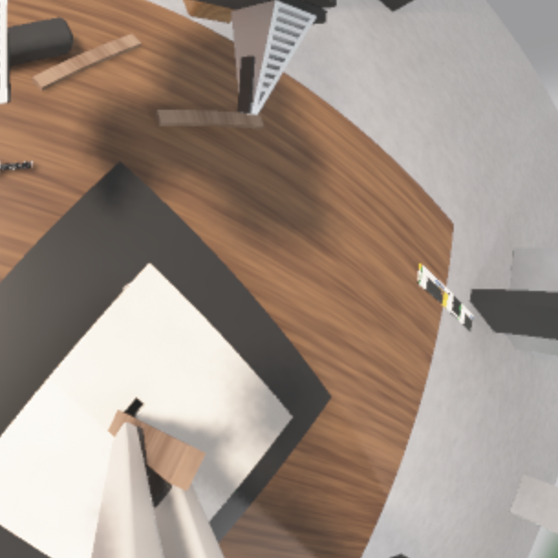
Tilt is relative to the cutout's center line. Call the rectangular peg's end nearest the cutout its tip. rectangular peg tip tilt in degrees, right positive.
2
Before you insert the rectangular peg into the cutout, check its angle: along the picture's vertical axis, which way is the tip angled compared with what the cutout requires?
Down
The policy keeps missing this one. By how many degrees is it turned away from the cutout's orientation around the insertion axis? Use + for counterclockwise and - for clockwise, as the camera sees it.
14°
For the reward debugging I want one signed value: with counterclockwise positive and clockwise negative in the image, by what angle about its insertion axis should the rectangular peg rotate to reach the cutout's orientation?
-14°
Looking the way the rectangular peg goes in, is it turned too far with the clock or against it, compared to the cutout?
Against it
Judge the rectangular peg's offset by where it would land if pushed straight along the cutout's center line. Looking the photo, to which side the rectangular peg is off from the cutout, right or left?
Left
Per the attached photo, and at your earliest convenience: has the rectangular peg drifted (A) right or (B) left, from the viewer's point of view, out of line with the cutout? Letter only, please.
B
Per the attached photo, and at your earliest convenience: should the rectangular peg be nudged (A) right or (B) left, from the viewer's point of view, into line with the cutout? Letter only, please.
A
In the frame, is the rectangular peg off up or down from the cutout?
down
